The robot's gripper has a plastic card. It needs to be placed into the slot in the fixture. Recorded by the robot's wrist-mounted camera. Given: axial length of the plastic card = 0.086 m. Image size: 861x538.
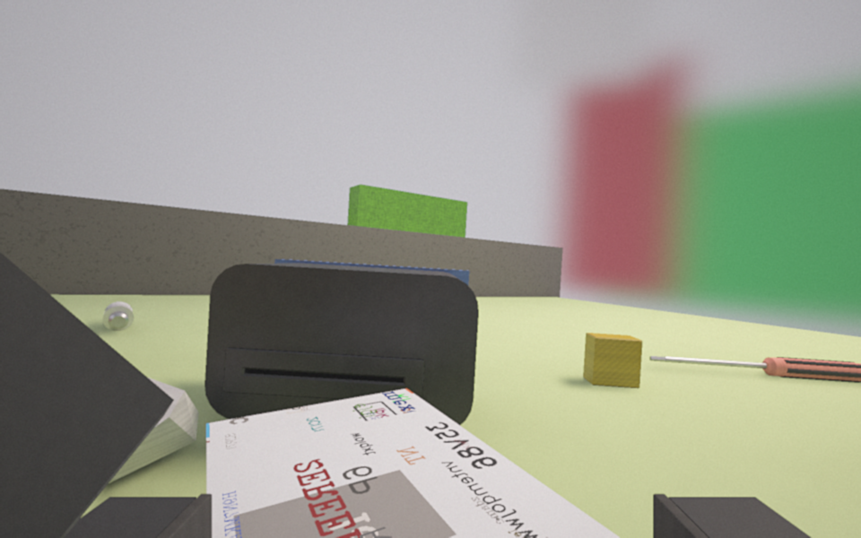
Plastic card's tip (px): (318, 405)
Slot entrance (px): (323, 376)
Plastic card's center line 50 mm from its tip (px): (389, 504)
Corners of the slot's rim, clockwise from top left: (245, 369), (401, 378), (401, 383), (245, 374)
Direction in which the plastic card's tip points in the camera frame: [-0.48, -0.03, 0.87]
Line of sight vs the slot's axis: 21°
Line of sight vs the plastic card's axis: 24°
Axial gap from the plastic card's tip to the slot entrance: 27.0 mm
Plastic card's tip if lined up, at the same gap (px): (297, 403)
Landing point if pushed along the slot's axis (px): (340, 377)

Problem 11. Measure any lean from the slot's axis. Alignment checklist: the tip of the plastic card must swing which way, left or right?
right

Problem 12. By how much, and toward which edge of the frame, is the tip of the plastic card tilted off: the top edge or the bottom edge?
2° toward the top edge

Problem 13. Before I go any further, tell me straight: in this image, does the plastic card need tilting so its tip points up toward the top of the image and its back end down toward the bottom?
No

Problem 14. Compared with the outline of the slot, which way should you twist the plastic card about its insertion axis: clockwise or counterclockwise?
Twist it clockwise.

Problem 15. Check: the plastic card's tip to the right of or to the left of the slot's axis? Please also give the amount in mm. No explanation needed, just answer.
Right, 5.7 mm

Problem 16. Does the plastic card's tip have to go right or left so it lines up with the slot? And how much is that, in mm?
Left, 5.7 mm
